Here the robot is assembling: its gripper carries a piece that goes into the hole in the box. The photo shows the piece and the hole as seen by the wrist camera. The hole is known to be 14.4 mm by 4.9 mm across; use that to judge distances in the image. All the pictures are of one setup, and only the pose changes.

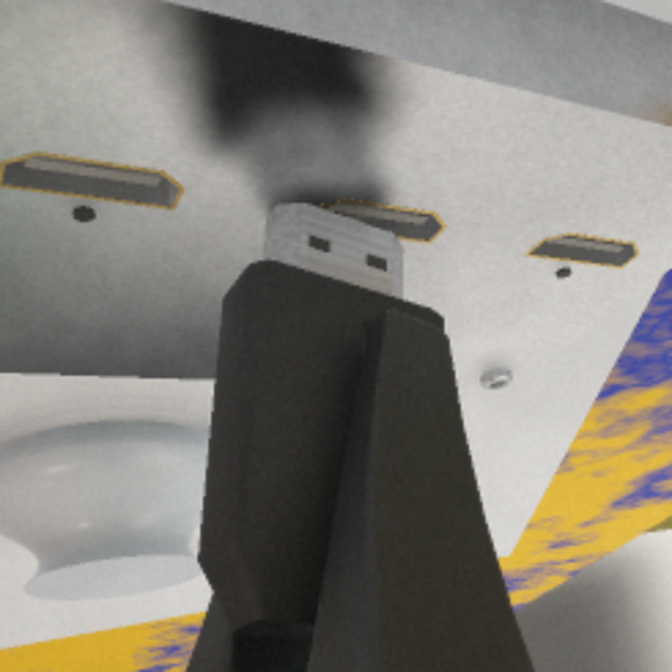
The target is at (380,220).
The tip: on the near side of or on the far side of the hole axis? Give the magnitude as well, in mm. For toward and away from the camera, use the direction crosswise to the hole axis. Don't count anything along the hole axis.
near side, 2.6 mm

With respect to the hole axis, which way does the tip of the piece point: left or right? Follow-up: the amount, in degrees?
right, 11°

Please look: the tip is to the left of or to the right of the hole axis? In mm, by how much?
left, 4.1 mm

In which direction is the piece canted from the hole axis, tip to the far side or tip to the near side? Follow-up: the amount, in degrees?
far side, 4°
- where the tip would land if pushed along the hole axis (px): (338,213)
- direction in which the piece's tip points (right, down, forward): [-0.02, -0.93, 0.36]
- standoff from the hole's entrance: 1.6 mm

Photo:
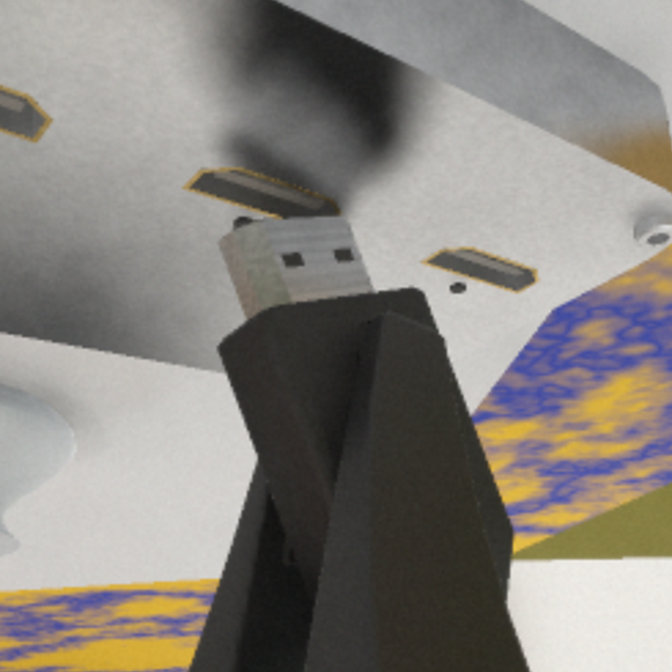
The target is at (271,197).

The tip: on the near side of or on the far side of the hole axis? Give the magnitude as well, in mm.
far side, 1.0 mm

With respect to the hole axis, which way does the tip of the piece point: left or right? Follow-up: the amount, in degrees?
left, 17°

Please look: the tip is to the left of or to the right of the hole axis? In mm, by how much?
right, 1.6 mm

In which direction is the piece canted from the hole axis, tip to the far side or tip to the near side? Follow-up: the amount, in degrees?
near side, 11°
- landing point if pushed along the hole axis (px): (288,203)
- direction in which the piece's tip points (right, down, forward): [-0.35, -0.94, 0.02]
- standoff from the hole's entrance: 2.4 mm

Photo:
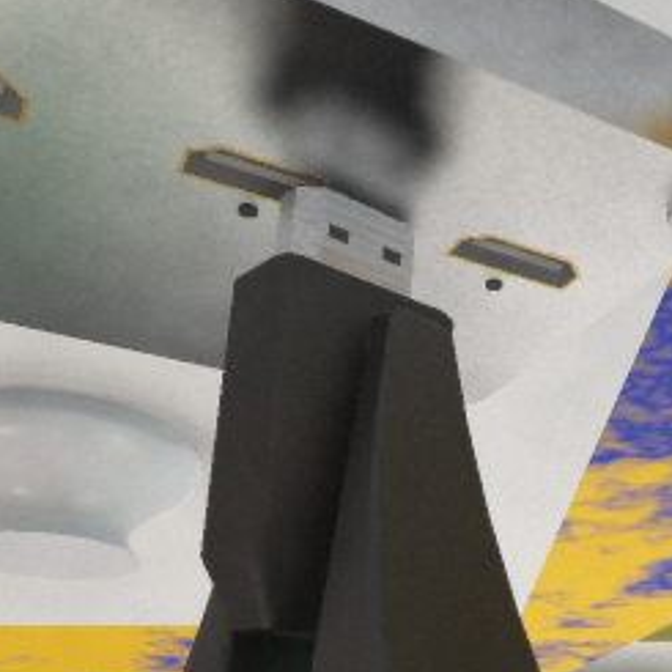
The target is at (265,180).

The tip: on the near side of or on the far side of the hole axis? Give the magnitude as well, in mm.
far side, 2.8 mm

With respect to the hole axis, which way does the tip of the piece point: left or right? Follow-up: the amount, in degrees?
right, 2°

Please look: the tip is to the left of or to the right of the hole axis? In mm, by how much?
right, 8.7 mm

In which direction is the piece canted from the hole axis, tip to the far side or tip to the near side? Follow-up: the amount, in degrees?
near side, 7°
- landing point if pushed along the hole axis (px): (356,208)
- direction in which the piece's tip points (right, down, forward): [0.04, -0.97, 0.25]
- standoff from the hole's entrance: 0.6 mm

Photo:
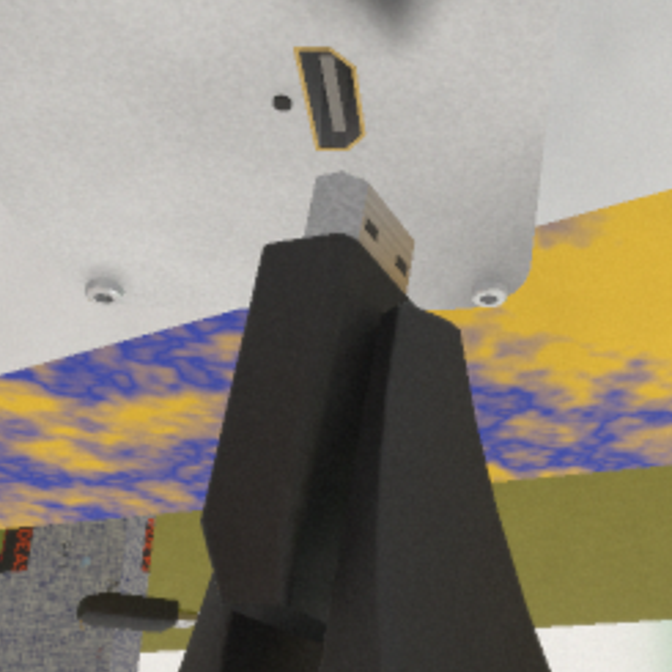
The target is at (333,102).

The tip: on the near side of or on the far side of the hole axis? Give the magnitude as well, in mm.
near side, 1.0 mm

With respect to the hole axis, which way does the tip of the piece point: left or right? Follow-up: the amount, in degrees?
right, 7°

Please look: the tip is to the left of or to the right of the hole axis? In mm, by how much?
right, 4.6 mm
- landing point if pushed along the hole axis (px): (377,100)
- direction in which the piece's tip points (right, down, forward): [0.11, -0.93, 0.35]
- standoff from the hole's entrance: 14.1 mm

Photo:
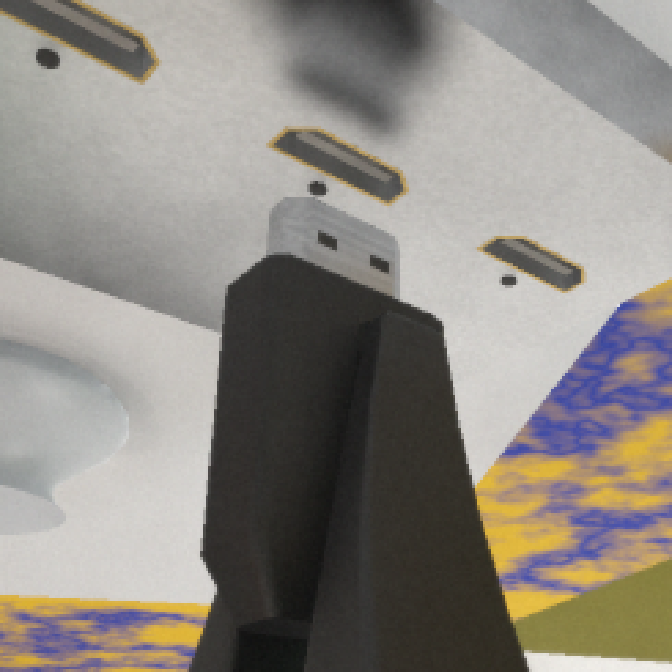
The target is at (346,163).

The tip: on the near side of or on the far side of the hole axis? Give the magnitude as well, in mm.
0.0 mm

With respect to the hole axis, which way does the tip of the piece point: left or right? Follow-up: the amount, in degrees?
0°

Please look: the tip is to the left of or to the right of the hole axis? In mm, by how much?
0.0 mm

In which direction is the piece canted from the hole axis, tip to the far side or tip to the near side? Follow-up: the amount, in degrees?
0°
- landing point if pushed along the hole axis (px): (346,163)
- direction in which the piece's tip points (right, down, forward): [-0.02, -0.93, 0.36]
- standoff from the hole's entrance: 7.5 mm

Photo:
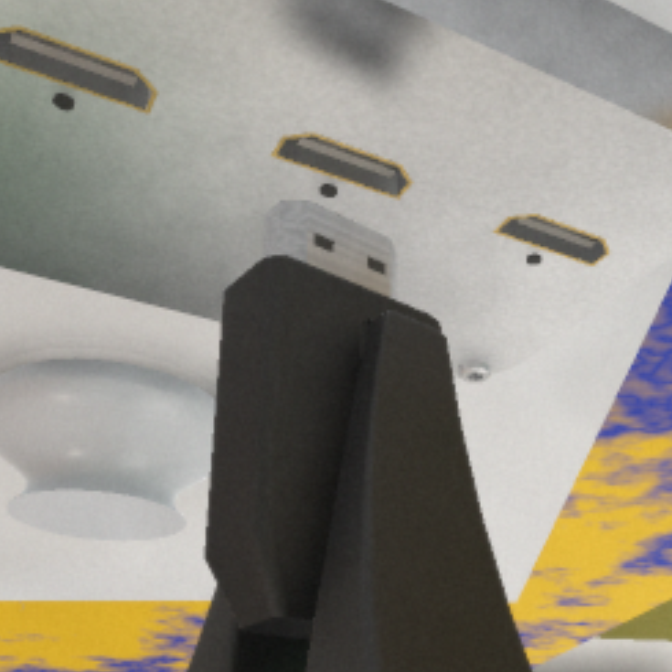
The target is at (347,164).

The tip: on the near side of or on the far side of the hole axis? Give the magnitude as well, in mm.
near side, 4.6 mm

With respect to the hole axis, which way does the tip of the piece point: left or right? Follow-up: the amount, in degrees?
left, 1°

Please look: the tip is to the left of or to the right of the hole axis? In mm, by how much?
left, 0.6 mm

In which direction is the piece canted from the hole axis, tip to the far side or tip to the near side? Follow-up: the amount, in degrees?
far side, 1°
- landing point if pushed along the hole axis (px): (342,135)
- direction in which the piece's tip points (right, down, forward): [-0.04, -0.93, 0.37]
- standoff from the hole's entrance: 11.4 mm

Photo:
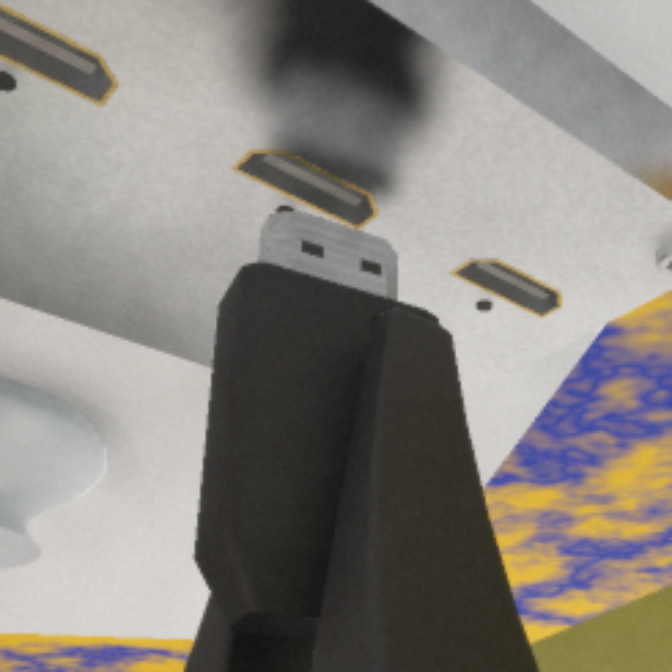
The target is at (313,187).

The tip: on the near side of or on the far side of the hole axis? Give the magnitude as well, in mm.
far side, 2.2 mm

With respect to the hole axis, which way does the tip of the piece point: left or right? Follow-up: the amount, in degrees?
0°

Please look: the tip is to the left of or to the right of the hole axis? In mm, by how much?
right, 2.4 mm

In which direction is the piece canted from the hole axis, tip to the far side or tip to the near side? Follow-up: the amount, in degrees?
far side, 2°
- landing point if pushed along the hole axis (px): (335,203)
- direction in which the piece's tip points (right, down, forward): [-0.04, -0.91, 0.42]
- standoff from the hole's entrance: 4.1 mm

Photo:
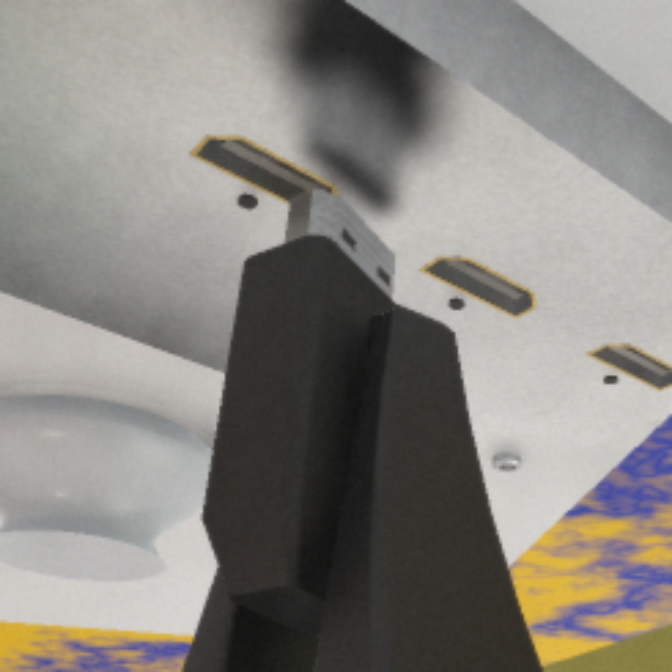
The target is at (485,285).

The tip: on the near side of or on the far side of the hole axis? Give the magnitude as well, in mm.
near side, 12.9 mm

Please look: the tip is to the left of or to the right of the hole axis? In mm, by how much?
left, 14.9 mm

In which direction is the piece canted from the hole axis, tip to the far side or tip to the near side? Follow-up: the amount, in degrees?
far side, 6°
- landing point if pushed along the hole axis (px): (353,206)
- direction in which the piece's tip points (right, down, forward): [0.01, -0.88, 0.47]
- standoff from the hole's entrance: 3.1 mm
